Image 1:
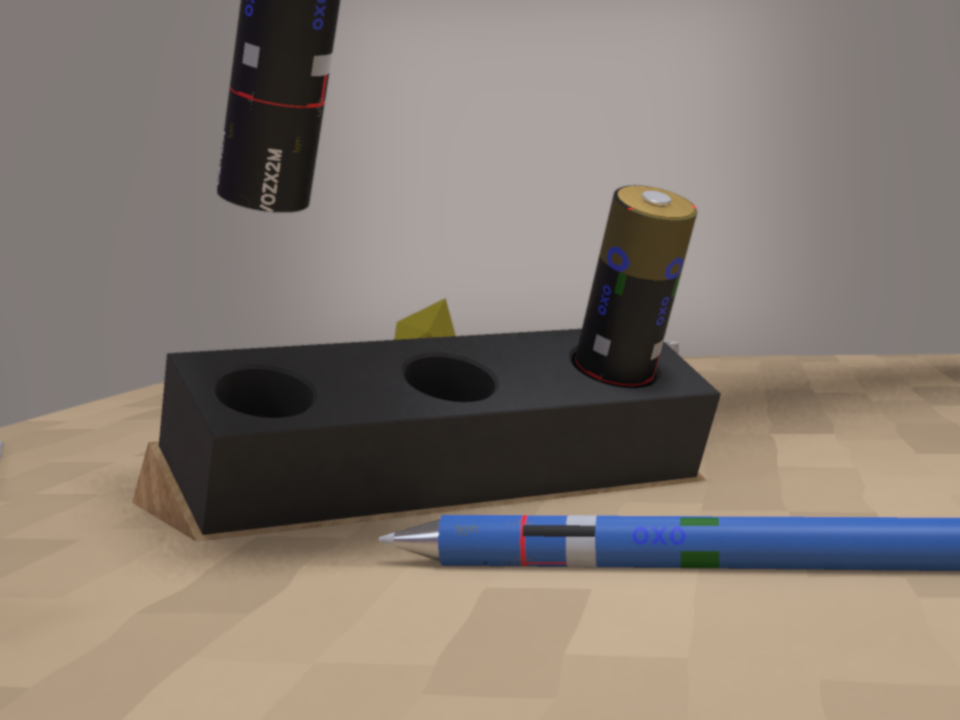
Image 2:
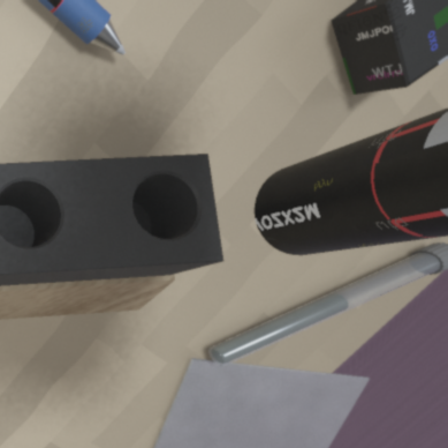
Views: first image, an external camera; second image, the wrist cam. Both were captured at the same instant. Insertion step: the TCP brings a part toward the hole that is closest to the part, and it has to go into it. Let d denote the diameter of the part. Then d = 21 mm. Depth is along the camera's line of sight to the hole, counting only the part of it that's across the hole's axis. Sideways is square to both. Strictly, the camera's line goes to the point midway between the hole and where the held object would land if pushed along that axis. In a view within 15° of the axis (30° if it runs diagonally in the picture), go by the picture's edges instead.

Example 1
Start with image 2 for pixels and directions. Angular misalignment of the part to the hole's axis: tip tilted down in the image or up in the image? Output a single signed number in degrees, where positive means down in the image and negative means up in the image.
-4

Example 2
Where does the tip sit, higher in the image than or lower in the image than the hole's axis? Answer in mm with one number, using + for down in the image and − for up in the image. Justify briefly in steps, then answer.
Tip at (297, 210), hole at (166, 205)
Gap along the axis ≈ 40.6 mm
Pushed straight in, it lands at (172, 252)
Its miss has a component of 45.7 px down in the image
Scale that way ≈ 3.01 px/mm
Offset = 45.7 / 3.01 = 15.2 mm
So: 15.2
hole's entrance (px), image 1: (264, 390)
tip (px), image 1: (262, 198)
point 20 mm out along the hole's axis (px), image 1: (274, 313)
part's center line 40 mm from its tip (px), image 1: (287, 21)
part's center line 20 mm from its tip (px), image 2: (404, 184)
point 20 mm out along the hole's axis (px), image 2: (215, 180)
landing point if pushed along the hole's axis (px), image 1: (244, 356)

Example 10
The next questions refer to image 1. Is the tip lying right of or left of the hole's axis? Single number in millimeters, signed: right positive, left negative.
-5.7

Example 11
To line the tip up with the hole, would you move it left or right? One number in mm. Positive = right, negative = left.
5.7
